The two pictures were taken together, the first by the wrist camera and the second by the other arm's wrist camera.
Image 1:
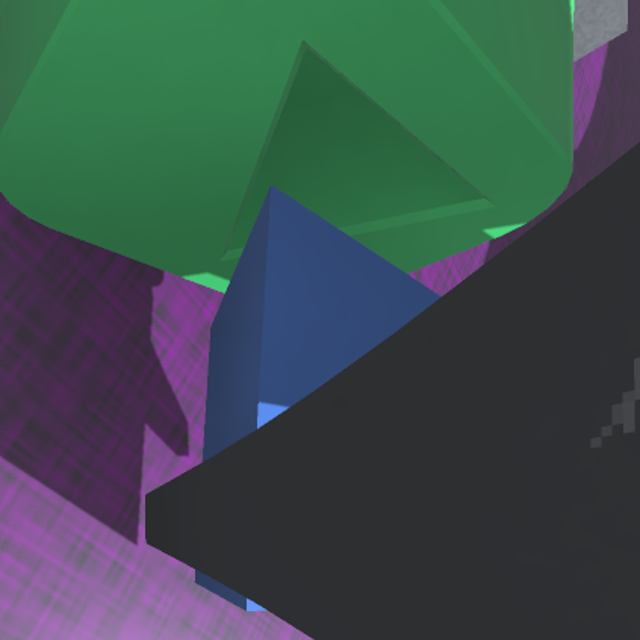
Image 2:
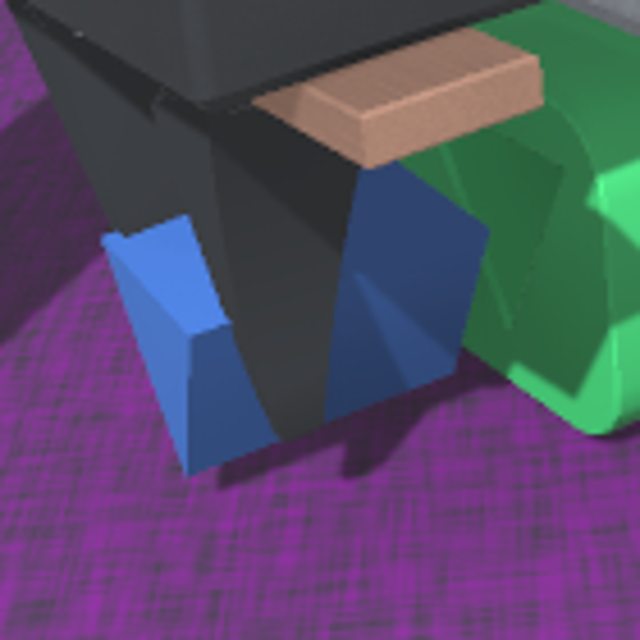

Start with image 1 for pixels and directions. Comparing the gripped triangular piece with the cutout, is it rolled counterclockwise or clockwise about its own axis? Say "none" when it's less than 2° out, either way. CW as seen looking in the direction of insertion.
none

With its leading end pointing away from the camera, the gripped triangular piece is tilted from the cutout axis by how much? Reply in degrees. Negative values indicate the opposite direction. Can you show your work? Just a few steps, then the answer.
Leading end at (306, 282)
10 mm back along its center line: (302, 352)
If it were straight, that would be at (305, 353)
The difference has a component of 1.0 px toward the camera
At about 2.37 px/mm, that's 1.0 / 2.37 = 0.4 mm
Its tail end leans asin(0.4 / 10) = 2° that way, so its leading end points away from the camera
Answer: 2

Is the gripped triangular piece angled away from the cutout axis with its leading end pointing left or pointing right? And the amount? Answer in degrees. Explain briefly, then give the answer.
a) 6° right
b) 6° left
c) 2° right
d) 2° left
Leading end at (306, 282)
10 mm back along its center line: (302, 352)
If it were straight, that would be at (305, 353)
The difference has a component of 2.8 px left
At about 7.39 px/mm, that's 2.8 / 7.39 = 0.4 mm
Its tail end leans asin(0.4 / 10) = 2° that way, so its leading end points right
Answer: c

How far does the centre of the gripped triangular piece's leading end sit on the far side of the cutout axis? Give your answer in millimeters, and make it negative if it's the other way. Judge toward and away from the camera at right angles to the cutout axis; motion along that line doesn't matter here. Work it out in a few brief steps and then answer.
Image 1: leading end at (306, 282), cutout at (334, 191)
Image 2: leading end at (437, 249), cutout at (494, 197)
Let g be the gap along the axis, d the offset away from image 1's camera, and s the offset to the right in image 1
s ≈ -3.6 mm
In image 1 it looks 10.4 mm out along the axis: 0.85 g + 0.53 d + 0.01 s = 10.4
In image 2 it looks 4.2 mm across the axis (down is positive): 0.93 d - 0.38 s = 4.2
Solving: g = 10.4 mm, d = 3.0 mm
Answer: 3.0
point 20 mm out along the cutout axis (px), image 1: (333, 340)
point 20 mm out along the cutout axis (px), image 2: (375, 241)
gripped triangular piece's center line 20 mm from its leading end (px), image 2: (313, 294)
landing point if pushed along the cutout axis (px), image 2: (497, 226)
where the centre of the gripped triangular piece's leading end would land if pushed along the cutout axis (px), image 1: (307, 208)
